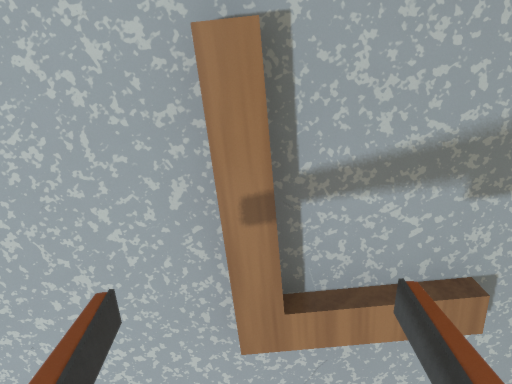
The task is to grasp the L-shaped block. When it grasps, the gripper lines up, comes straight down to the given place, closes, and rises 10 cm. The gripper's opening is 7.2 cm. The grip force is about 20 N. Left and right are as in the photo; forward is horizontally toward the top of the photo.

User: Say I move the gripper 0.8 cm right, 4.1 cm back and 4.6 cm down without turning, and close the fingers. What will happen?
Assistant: A finger hits the L-shaped block on the way in.

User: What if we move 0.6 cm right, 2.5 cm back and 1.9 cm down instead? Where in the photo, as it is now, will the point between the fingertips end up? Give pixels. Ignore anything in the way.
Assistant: [273, 321]

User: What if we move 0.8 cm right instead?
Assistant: [286, 300]
